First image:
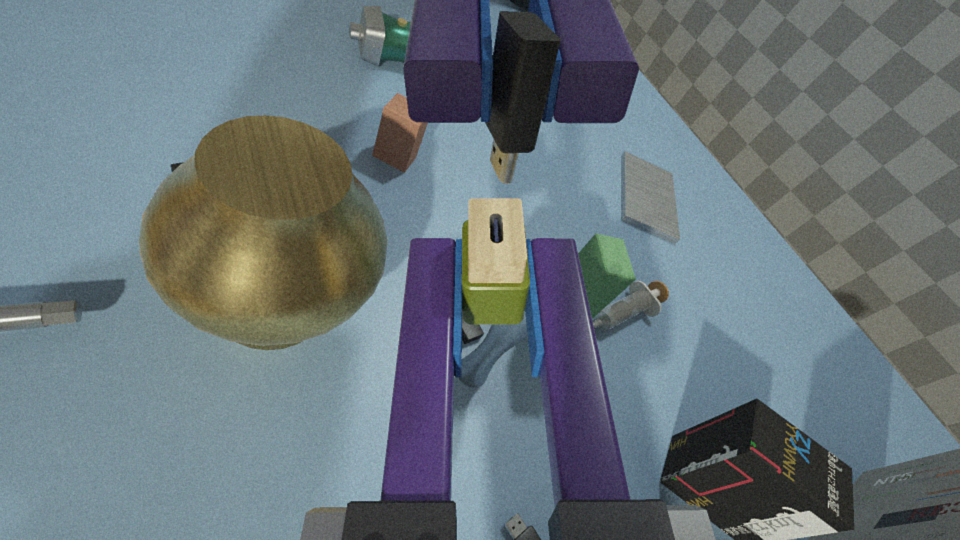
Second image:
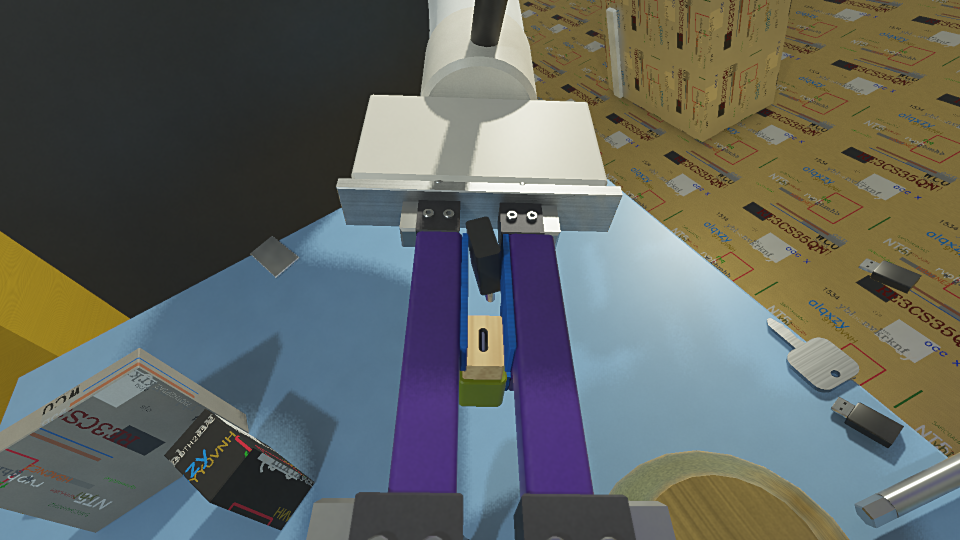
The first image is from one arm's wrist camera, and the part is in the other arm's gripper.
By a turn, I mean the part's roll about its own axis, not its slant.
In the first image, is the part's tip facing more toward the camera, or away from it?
away

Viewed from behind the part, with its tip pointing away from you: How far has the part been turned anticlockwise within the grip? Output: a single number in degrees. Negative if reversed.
14.2

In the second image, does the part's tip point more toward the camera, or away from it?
away

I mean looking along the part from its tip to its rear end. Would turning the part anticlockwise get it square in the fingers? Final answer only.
yes
